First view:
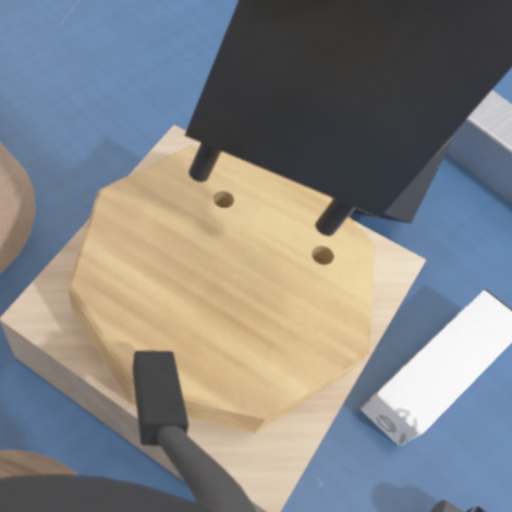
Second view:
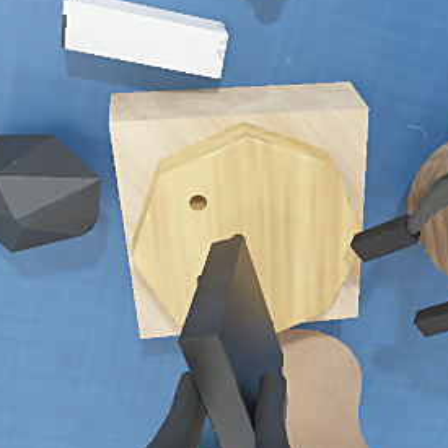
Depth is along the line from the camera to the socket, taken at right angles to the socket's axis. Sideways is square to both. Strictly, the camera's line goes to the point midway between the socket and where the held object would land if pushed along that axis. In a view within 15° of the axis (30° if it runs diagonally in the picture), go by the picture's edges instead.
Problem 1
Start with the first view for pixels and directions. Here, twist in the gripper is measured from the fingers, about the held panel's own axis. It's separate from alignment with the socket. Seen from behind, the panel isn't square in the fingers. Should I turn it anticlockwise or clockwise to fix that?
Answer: clockwise
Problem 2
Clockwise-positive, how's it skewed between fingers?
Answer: -15°
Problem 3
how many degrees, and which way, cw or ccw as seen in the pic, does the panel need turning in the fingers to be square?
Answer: 15° cw
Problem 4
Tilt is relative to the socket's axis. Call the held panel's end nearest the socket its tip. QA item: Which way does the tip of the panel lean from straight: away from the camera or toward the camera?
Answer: The tip leans 10° toward the camera.
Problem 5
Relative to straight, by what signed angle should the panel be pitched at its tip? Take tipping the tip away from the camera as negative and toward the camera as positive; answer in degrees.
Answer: -10°
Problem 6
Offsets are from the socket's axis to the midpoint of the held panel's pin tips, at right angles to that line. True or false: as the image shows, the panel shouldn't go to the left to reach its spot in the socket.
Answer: True
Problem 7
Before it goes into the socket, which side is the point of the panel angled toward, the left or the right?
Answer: It's angled toward the left.
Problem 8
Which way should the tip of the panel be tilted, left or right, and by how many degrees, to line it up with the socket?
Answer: Right, 9 degrees
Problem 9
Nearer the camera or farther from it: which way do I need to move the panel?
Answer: Farther from it.
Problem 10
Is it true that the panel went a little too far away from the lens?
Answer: No
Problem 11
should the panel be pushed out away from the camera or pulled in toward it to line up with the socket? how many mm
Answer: pushed out away from the camera, 15 mm
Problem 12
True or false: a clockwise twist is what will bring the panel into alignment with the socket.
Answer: True
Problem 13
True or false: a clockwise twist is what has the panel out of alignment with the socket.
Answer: False
